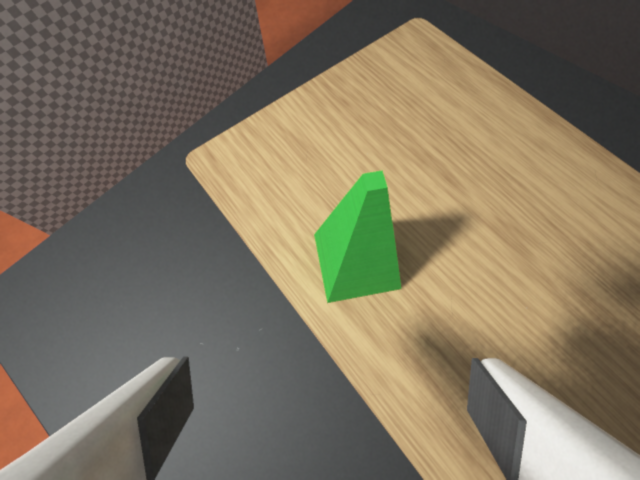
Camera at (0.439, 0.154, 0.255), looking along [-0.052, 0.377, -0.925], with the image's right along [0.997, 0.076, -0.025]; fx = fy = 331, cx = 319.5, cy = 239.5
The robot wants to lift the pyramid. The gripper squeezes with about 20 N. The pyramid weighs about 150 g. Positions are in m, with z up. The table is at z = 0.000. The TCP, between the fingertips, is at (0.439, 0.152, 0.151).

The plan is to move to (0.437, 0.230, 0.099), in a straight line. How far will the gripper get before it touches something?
All the way

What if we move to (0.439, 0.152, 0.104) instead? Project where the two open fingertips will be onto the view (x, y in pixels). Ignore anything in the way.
(234, 380) and (424, 381)
